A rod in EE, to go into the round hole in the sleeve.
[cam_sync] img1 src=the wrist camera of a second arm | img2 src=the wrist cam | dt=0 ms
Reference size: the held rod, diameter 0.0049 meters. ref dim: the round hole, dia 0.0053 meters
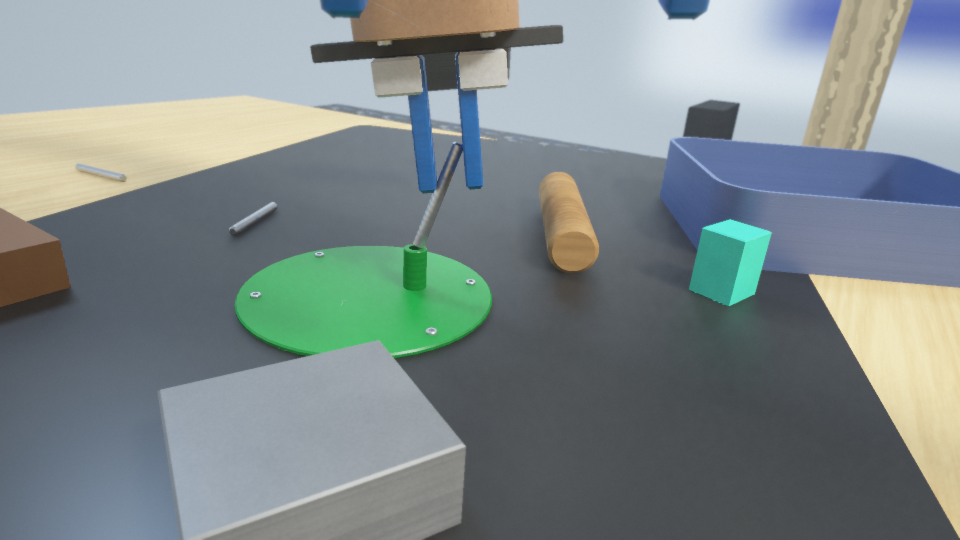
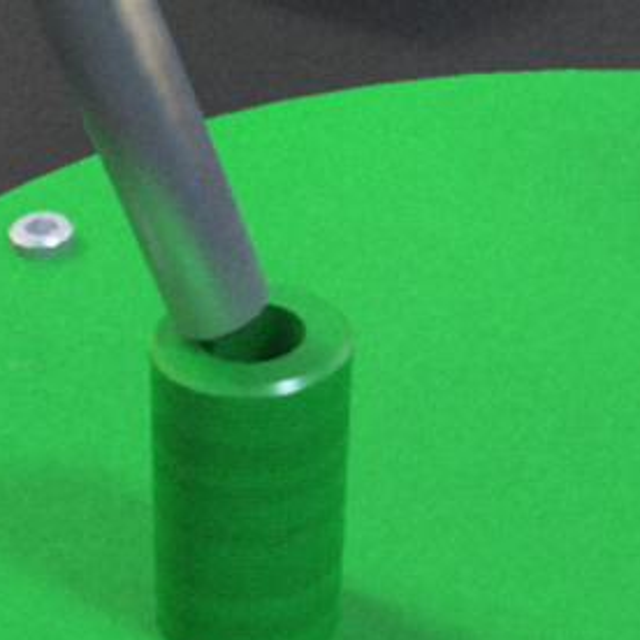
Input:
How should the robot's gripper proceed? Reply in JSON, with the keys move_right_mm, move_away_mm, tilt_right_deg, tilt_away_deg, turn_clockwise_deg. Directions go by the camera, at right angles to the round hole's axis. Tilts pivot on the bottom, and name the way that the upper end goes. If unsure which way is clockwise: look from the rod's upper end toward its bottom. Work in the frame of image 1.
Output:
{"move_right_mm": -1.1, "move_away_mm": 0.5, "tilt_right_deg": -19, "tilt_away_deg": 0, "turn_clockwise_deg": 0}
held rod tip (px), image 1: [417, 246]
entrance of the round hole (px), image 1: [415, 247]
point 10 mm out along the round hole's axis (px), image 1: [415, 224]
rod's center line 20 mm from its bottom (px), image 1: [435, 203]
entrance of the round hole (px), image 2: [250, 332]
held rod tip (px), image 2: [226, 317]
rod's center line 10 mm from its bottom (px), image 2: [155, 148]
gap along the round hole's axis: 0.7 mm
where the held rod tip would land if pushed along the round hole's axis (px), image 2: [226, 329]
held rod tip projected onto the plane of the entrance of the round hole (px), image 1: [417, 248]
